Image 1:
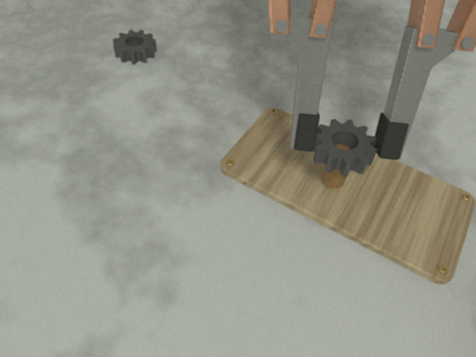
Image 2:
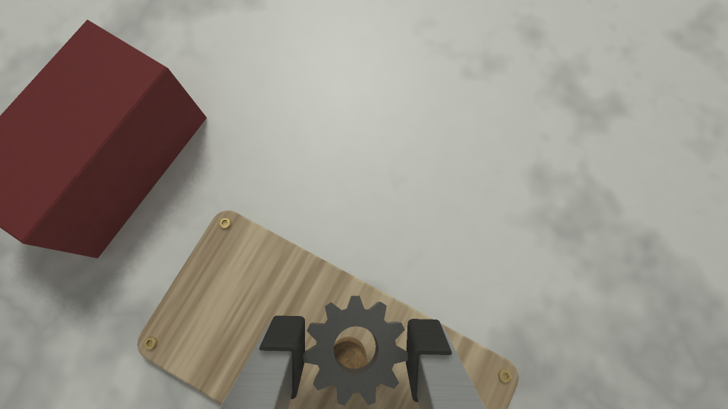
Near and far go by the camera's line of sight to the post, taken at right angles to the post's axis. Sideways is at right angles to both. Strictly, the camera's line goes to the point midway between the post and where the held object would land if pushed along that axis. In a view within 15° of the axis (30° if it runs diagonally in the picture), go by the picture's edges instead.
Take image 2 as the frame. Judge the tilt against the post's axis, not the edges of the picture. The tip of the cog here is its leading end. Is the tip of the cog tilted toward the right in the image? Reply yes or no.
no

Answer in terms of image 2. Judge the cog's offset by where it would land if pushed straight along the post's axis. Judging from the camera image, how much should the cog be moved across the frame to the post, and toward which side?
2.2 mm toward the left

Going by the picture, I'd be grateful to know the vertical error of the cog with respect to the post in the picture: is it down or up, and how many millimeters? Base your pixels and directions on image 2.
Up, 4.7 mm

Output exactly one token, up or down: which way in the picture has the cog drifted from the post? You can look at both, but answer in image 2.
up
